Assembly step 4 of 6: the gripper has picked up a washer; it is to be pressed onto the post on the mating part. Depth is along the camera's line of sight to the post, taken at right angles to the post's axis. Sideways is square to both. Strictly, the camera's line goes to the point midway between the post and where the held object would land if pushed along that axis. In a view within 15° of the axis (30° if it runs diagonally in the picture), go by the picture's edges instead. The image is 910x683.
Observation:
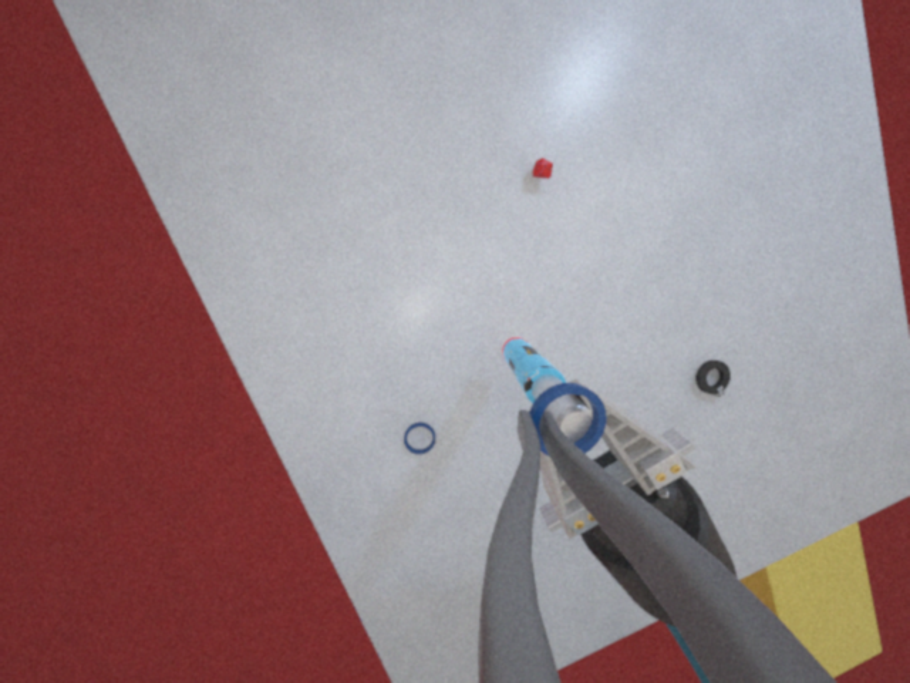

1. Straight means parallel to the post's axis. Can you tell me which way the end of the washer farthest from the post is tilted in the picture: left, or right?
Right

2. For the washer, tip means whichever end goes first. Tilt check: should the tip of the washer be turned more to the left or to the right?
right

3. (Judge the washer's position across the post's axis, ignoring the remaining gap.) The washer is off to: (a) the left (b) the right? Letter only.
a

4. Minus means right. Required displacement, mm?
-2.4 mm

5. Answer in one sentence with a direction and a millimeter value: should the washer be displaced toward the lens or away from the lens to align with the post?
It should be displaced 8.4 mm away from the lens.

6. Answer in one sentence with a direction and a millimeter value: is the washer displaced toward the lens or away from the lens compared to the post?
It is displaced 8.4 mm toward the lens.

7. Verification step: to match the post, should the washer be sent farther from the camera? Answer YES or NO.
YES
